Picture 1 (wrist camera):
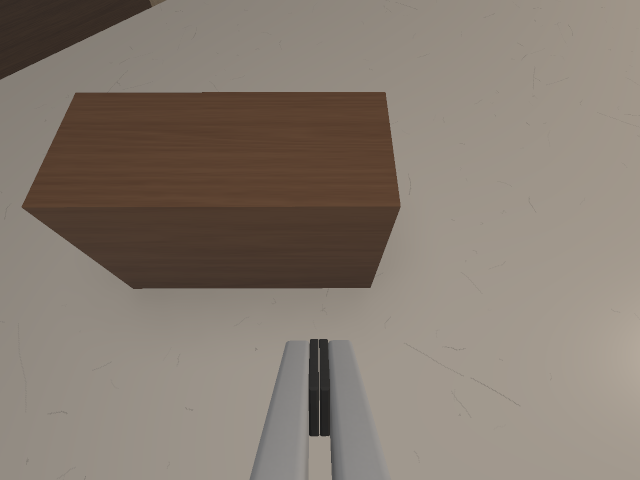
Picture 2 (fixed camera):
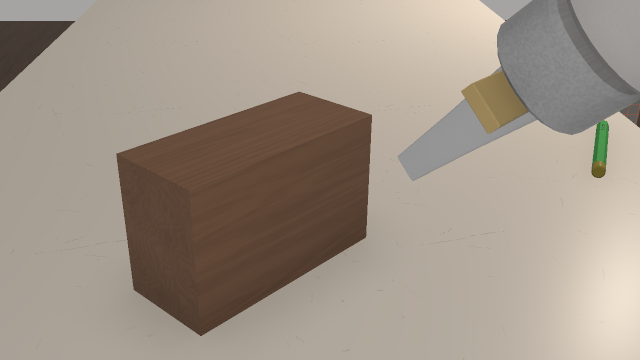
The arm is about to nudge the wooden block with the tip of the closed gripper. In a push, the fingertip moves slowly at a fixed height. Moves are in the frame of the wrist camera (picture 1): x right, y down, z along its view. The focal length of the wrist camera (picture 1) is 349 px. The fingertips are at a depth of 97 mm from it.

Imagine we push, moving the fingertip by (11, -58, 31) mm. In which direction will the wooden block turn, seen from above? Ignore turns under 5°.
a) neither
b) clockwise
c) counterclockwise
c

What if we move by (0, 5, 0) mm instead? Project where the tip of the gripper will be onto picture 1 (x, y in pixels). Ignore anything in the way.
(318, 376)
